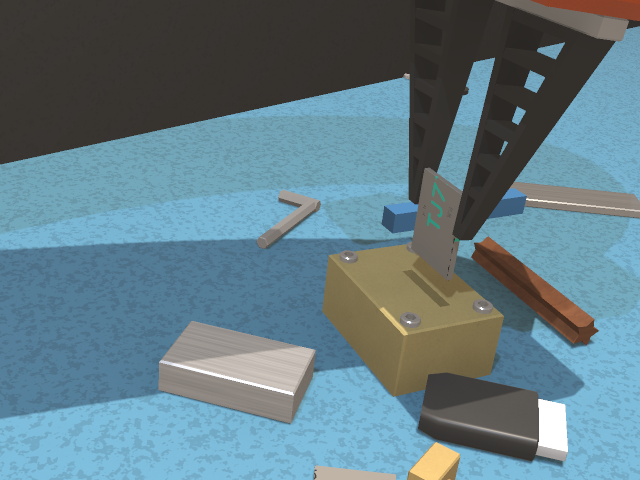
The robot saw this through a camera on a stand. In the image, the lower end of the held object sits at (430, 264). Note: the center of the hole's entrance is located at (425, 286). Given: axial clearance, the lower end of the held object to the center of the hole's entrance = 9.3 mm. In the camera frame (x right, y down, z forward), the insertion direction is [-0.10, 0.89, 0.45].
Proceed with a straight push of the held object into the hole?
Yes. It's lined up and straight, so push it straight in.
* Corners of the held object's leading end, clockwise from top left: (410, 248), (415, 248), (451, 280), (446, 280)
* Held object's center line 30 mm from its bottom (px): (444, 186)
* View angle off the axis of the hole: 61 degrees
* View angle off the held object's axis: 63 degrees
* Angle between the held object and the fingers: 7 degrees
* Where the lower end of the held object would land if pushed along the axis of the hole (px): (426, 286)
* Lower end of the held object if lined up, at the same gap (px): (429, 264)
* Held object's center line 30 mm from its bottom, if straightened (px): (444, 186)
